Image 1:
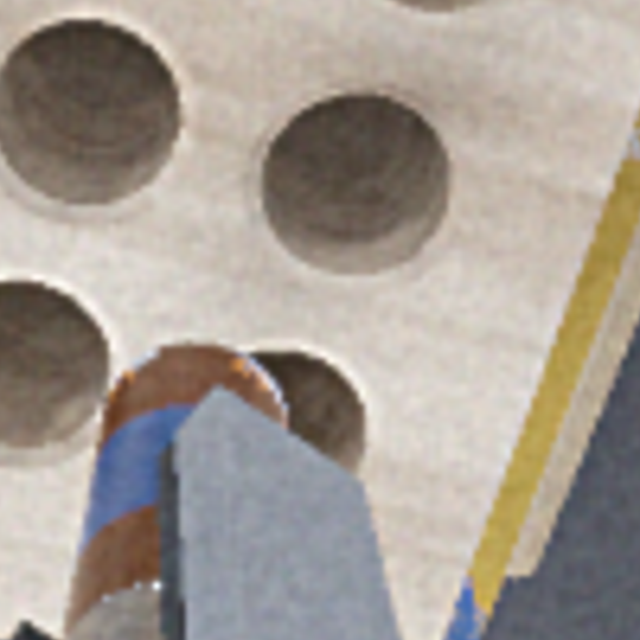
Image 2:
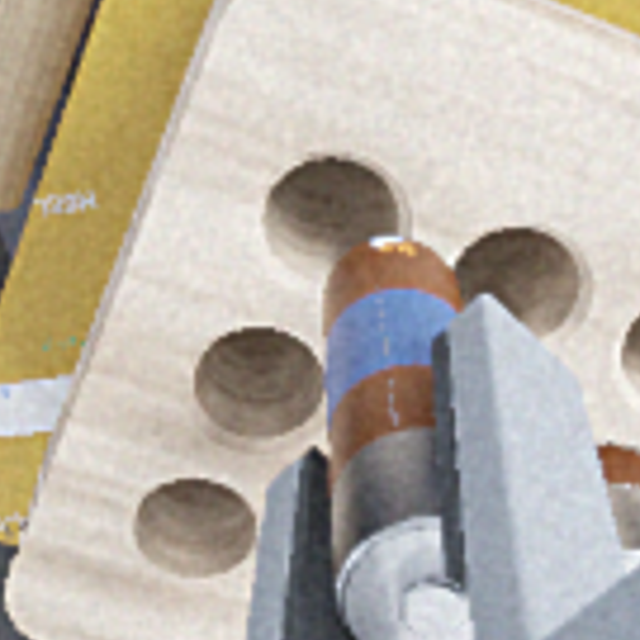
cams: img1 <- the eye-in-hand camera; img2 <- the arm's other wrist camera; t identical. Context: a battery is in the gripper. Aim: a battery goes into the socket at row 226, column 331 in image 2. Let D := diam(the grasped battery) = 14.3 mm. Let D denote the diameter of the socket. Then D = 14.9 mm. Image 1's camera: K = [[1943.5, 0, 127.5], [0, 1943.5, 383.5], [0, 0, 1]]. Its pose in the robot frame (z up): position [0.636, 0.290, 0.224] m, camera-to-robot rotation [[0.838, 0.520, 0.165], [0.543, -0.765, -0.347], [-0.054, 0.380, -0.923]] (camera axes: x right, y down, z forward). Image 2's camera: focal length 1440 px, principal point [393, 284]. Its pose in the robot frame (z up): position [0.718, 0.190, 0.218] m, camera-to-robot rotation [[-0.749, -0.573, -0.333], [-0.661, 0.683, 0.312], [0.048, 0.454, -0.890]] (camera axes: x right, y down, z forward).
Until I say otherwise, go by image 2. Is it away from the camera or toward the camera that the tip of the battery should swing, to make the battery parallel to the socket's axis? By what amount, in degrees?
Toward, 1.2°
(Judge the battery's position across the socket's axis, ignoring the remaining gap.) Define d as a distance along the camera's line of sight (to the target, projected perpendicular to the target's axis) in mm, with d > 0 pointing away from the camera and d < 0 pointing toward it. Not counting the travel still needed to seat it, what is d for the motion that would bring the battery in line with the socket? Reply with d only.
-5.4
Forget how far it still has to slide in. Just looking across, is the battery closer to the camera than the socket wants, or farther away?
farther away
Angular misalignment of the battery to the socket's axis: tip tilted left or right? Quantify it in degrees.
Left, 1.0°
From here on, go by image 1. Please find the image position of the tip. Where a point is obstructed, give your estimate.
[194, 423]
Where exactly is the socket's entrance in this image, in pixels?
[277, 438]
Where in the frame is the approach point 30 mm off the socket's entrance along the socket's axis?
[285, 619]
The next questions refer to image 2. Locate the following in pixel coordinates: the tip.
[390, 298]
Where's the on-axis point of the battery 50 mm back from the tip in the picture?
[433, 601]
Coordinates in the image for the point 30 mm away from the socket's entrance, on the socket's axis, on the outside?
[334, 369]
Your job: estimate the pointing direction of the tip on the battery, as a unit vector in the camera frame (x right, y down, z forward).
[-0.06, -0.43, 0.90]
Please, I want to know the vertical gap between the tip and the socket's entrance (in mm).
7.0 mm
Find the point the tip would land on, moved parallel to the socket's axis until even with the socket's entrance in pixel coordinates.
[387, 268]
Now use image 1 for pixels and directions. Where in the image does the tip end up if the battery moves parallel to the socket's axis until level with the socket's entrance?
[196, 389]
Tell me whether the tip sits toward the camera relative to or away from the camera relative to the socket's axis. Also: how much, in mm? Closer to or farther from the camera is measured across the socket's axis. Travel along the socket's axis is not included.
Toward, 4.3 mm
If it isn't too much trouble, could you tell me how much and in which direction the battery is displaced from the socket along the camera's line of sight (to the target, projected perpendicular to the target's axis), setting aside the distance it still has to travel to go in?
4.3 mm toward the camera
